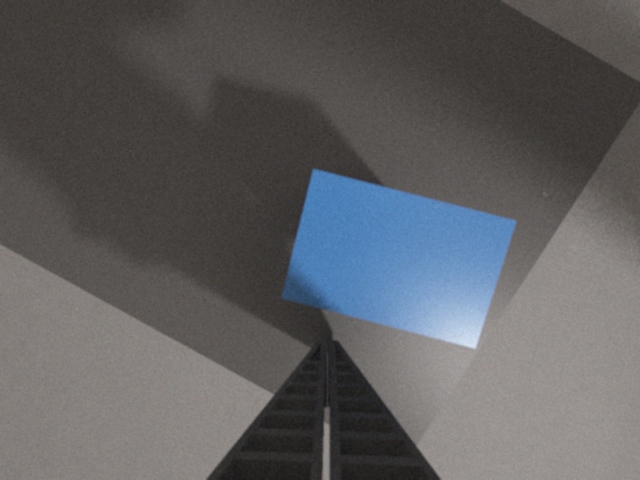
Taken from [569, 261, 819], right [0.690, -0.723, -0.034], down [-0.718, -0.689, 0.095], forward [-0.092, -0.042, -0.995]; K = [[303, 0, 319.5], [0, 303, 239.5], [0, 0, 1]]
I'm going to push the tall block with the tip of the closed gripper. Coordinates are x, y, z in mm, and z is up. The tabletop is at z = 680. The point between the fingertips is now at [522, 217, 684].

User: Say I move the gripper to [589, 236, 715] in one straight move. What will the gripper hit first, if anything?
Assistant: The tall block
